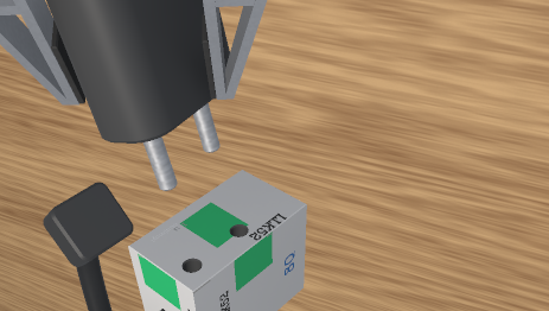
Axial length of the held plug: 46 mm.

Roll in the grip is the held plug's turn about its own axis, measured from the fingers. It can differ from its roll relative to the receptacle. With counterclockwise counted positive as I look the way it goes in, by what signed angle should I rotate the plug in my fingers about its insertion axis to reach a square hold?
31°

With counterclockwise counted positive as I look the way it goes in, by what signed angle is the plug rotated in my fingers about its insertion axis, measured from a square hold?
-31°

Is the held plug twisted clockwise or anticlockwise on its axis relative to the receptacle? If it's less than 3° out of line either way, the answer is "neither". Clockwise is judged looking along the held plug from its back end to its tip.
Anticlockwise

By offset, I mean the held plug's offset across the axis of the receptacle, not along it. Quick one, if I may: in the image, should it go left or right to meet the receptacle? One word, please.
right

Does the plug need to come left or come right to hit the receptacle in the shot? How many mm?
Right, 3.8 mm

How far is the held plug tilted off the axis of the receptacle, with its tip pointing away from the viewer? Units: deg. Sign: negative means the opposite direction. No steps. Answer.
-12

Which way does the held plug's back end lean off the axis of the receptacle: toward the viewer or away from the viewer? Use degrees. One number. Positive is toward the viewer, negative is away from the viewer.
-12

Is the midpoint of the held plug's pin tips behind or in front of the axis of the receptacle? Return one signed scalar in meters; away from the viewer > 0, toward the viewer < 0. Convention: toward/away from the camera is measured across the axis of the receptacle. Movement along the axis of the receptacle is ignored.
-0.0031

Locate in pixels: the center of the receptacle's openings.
[216, 247]

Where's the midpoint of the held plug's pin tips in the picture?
[191, 167]

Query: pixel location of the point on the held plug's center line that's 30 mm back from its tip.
[151, 43]

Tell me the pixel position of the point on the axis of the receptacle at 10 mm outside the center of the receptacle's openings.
[213, 221]

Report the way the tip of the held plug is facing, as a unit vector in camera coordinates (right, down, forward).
[0.23, 0.78, 0.59]

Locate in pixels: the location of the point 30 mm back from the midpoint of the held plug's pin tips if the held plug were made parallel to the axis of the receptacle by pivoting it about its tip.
[175, 49]

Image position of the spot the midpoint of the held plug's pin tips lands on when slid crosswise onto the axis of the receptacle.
[206, 158]
